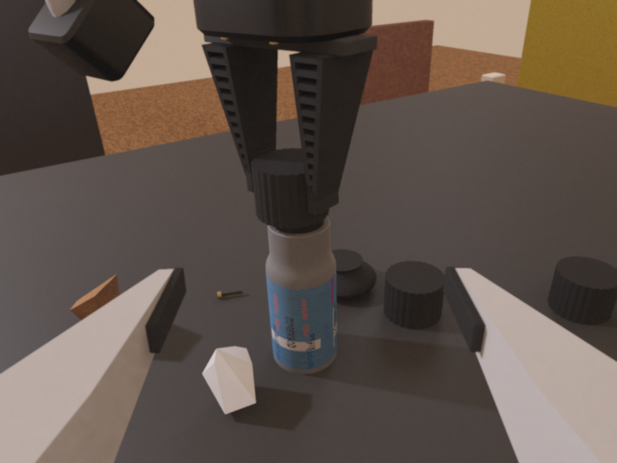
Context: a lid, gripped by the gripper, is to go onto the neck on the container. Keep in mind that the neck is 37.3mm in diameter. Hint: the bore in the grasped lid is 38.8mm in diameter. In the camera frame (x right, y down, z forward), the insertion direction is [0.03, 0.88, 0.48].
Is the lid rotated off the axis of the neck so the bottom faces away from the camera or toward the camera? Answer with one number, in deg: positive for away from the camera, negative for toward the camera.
0
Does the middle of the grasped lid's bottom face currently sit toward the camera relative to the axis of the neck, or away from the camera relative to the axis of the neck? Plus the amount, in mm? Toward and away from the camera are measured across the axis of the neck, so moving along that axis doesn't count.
away, 2.8 mm
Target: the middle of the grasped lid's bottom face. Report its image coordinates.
(292, 211)
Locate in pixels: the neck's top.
(298, 221)
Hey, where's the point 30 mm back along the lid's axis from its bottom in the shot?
(290, 163)
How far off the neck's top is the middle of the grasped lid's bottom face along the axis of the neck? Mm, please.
5.5 mm
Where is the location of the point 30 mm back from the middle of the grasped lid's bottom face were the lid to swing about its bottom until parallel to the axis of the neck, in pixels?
(290, 163)
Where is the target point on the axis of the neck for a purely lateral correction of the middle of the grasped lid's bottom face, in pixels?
(298, 213)
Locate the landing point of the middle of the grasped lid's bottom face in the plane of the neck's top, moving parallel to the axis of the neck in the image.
(293, 219)
